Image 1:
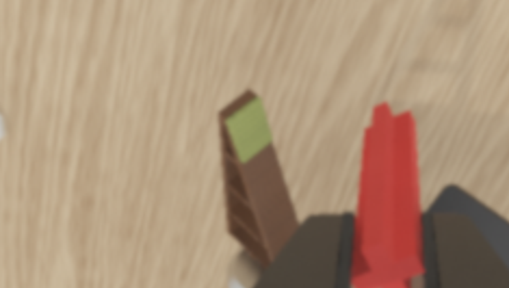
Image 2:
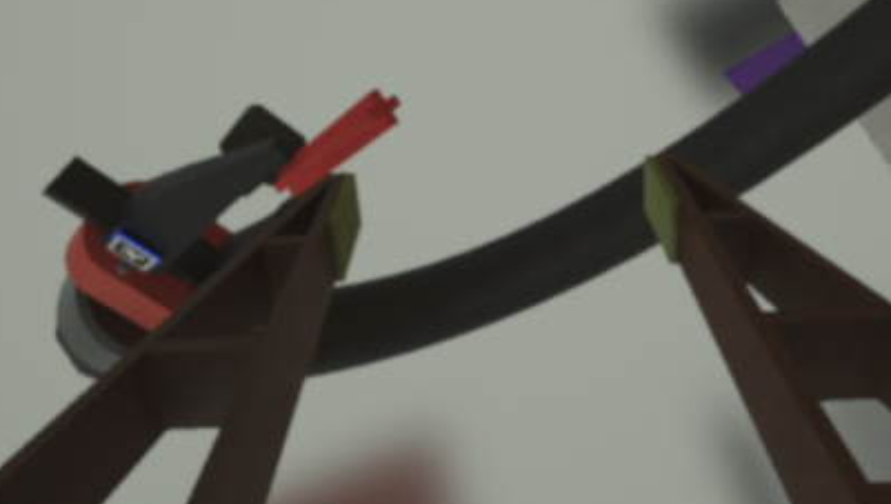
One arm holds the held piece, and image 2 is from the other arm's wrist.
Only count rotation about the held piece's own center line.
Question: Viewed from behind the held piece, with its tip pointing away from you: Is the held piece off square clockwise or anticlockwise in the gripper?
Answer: anticlockwise
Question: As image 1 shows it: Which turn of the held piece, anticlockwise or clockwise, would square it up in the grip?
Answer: clockwise
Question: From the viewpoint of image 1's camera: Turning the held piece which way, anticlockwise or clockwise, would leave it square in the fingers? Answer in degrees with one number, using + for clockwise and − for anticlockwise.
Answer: 24
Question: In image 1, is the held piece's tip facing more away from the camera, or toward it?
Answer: away
